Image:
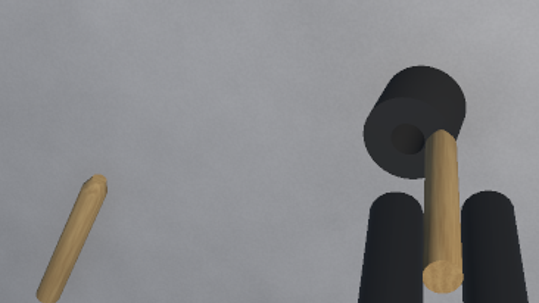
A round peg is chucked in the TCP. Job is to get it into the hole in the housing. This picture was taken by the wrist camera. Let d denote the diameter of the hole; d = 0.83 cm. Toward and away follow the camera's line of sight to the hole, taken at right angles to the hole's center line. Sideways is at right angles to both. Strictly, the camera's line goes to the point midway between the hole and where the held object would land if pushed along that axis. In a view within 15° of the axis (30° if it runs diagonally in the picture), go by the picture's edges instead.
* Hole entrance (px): (407, 139)
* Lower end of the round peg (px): (440, 137)
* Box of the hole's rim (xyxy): [390, 123, 424, 154]
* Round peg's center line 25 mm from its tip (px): (441, 194)
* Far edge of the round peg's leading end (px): (437, 144)
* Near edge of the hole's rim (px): (413, 125)
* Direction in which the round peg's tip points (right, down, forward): [-0.01, -0.43, 0.90]
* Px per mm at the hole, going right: 4.2
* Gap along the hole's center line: 2.5 mm
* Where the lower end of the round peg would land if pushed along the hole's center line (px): (442, 132)
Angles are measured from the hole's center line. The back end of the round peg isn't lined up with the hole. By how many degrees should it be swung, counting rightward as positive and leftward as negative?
-10°
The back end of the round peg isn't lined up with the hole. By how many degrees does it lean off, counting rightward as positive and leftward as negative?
+10°
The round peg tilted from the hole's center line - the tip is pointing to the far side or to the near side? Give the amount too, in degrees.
Far side, 4°
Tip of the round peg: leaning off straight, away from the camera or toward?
Away
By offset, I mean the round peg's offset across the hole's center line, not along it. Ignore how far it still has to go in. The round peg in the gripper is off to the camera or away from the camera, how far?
To the camera, 5.6 mm.
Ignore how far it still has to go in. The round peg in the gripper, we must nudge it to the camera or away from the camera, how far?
Away from the camera, 5.6 mm.
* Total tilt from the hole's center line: 11°
